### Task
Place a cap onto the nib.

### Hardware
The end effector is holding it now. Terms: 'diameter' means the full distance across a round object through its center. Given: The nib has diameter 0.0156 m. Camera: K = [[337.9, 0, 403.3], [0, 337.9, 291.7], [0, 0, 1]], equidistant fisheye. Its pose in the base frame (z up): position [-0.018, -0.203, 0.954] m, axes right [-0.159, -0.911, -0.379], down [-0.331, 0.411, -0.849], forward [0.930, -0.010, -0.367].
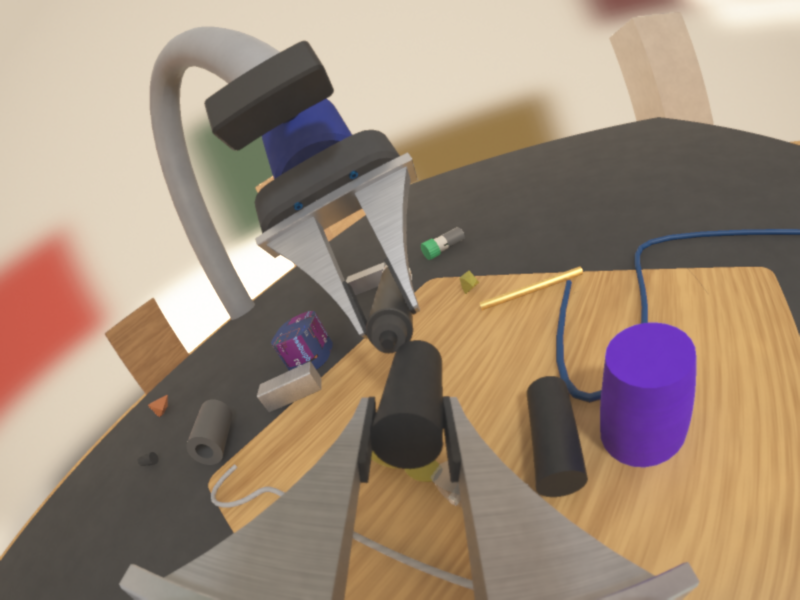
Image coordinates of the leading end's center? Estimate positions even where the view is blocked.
[417, 362]

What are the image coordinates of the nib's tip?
[387, 344]

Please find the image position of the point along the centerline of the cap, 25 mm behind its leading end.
[413, 393]

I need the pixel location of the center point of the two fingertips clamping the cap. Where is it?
[409, 407]

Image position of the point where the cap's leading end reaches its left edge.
[393, 360]

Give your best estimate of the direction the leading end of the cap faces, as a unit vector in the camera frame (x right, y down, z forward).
[0.10, -0.23, 0.97]

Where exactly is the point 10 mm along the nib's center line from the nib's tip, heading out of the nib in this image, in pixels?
[386, 355]

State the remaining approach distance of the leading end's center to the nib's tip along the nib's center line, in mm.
1.1 mm

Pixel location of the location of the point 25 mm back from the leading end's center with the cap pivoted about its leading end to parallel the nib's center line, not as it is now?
[419, 396]

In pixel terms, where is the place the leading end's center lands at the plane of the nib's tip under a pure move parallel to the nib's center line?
[417, 361]

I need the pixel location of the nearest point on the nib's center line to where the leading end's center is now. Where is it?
[387, 345]

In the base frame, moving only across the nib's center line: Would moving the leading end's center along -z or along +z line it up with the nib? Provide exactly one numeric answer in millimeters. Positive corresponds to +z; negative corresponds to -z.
11.5

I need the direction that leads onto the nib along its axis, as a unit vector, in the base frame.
[0.98, -0.14, -0.12]

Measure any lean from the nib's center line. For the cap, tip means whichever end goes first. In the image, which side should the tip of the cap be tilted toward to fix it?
Left

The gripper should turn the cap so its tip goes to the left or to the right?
So the tip goes to the left.

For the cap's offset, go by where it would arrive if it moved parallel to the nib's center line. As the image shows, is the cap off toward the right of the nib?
Yes

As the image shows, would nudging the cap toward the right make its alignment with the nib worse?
Yes

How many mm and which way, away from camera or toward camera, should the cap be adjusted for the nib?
7.2 mm toward the camera.

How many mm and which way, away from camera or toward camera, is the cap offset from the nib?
7.2 mm away from the camera.

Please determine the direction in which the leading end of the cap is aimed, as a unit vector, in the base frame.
[0.96, -0.19, -0.20]

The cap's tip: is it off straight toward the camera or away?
Away, by 3°.

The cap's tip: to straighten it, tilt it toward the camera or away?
Toward, by 3°.

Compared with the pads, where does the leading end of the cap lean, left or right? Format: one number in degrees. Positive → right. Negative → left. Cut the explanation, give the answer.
5

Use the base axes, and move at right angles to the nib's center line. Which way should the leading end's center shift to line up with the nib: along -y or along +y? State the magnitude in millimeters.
8.1 mm +y
